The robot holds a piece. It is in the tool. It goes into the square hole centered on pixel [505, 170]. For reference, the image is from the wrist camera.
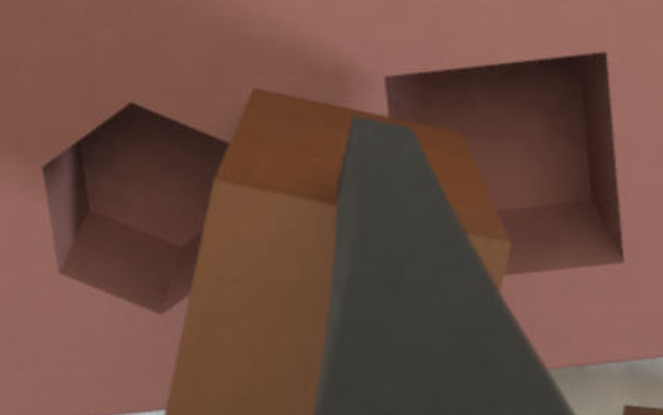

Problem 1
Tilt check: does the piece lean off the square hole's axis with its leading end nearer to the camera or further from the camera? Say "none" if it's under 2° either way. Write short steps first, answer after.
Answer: Leading end at (335, 212)
20 mm back along its center line: (334, 253)
If it were straight, that would be at (335, 273)
The difference has a component of 18.9 px nearer to the camera
At about 8.68 px/mm, that's 18.9 / 8.68 = 2.2 mm
Its back end leans asin(2.2 / 20) = 6° that way, so its leading end points further from the camera
=> further
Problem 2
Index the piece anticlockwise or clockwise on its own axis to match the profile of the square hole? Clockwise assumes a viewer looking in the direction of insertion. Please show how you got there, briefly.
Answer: Across its leading end, its midline runs from (231, 190) to (438, 234)
Matched to the square hole, that would run from (230, 224) to (440, 201)
So it's rolled about 19° clockwise
=> anticlockwise
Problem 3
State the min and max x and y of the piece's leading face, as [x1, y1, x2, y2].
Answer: [210, 87, 461, 336]
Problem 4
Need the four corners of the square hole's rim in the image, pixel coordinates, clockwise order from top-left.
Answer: (384, 76), (606, 51), (623, 262), (407, 286)
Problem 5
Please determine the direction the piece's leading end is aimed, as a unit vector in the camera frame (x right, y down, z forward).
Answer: [0.01, -0.07, 1.00]
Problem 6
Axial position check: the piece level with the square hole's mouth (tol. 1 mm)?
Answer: no
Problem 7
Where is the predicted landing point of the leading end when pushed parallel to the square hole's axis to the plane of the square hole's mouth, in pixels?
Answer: (335, 186)
